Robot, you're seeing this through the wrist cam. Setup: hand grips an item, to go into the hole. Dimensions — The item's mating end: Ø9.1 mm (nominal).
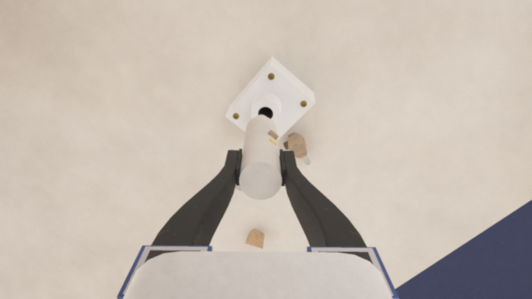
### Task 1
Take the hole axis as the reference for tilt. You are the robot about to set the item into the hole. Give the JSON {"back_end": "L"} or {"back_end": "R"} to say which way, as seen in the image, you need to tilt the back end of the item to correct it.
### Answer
{"back_end": "L"}
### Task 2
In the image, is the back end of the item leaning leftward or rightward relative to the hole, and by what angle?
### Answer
Rightward, 3°
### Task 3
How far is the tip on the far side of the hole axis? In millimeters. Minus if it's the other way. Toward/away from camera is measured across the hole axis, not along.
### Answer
-0.8
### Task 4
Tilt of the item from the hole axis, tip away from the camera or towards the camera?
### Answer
Away
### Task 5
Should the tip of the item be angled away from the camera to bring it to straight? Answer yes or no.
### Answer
no
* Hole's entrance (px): [265, 113]
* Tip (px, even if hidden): [261, 121]
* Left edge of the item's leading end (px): [254, 120]
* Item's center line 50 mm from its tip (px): [260, 154]
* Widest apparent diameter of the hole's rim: 14 px
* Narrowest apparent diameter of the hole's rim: 13 px
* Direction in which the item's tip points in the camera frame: [-0.01, -0.40, 0.92]
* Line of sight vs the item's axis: 18°
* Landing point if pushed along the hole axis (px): [263, 112]
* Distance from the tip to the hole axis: 1.9 mm
